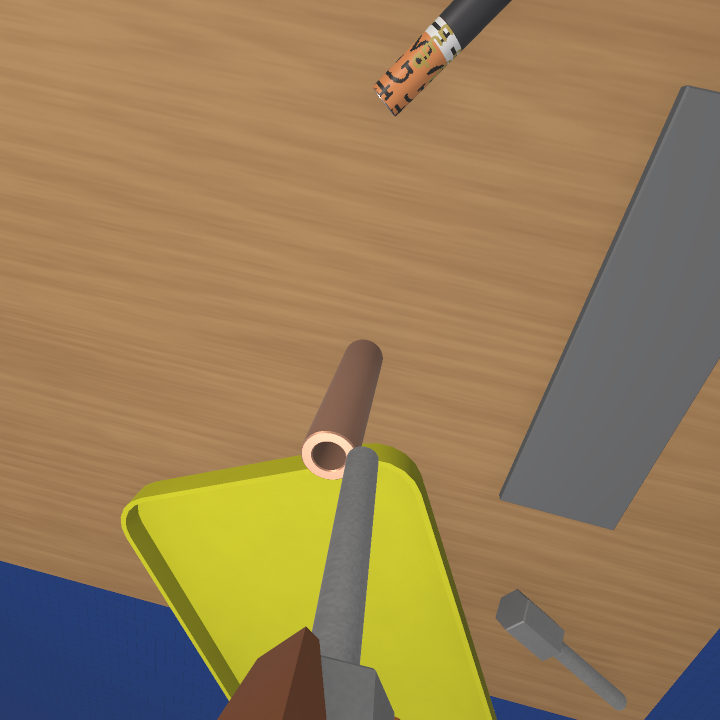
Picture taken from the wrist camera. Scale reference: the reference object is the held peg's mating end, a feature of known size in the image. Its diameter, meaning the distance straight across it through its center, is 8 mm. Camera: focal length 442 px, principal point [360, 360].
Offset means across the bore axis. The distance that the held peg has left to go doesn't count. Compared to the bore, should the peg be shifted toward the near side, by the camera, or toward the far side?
Toward the far side, 2.4 mm.
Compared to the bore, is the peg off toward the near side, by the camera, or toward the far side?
Toward the near side, 2.4 mm.
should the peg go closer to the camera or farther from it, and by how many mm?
farther from the camera, 2.4 mm
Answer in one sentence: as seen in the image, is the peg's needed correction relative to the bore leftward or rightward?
Its needed correction is leftward.
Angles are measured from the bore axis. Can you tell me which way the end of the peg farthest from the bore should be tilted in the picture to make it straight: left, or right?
Left
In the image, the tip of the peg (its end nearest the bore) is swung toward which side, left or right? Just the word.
left
